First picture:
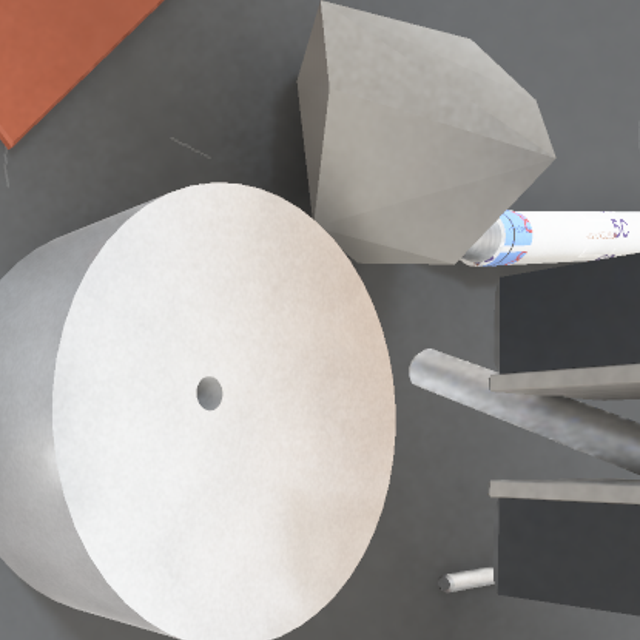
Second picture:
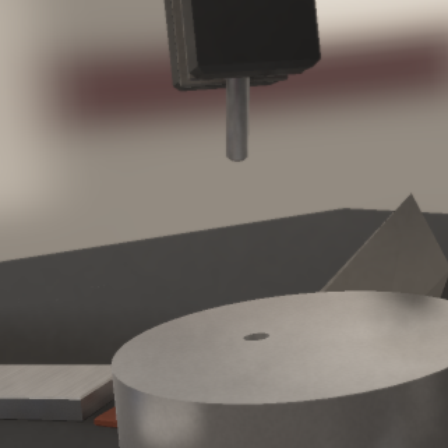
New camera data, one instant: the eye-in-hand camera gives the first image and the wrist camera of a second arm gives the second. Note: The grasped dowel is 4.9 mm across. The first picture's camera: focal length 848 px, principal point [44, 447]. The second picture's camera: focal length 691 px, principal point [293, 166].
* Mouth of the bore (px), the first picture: [209, 393]
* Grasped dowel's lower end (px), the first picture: [418, 365]
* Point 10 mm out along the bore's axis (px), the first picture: [253, 389]
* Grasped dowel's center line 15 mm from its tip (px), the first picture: [528, 406]
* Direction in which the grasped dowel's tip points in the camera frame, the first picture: [-0.49, -0.39, 0.78]
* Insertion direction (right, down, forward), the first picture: [-0.52, 0.00, 0.86]
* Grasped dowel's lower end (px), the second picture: [237, 158]
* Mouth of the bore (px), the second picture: [256, 336]
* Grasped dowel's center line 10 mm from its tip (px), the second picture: [237, 115]
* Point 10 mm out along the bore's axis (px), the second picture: [251, 291]
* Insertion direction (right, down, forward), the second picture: [0.10, 0.99, 0.03]
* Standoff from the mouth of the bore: 38.8 mm
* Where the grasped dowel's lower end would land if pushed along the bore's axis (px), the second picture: [254, 335]
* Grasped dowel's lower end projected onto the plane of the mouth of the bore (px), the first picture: [209, 384]
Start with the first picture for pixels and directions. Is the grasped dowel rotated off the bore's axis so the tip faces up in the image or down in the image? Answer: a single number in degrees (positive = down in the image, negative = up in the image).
-23
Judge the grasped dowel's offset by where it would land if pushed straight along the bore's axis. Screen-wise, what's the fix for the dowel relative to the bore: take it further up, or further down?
Take it further down on the screen.
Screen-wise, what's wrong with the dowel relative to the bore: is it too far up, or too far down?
It's too far up on the screen.
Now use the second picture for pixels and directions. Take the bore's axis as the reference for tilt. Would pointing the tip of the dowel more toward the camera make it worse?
No
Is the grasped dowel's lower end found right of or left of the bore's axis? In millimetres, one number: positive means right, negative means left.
-0.3
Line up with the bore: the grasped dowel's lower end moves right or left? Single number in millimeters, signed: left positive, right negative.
-0.3
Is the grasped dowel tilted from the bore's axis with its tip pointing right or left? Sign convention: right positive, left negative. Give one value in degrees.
-6
